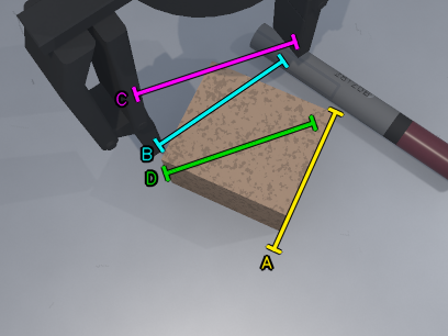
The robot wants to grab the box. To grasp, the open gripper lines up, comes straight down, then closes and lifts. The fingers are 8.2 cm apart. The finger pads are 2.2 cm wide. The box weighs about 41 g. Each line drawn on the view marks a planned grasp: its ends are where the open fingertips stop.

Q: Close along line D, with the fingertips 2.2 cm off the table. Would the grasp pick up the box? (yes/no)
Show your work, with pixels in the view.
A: Open fingertips: (165, 173) and (313, 123)
Way in: a finger hits the box at (317, 105).
Answer: no
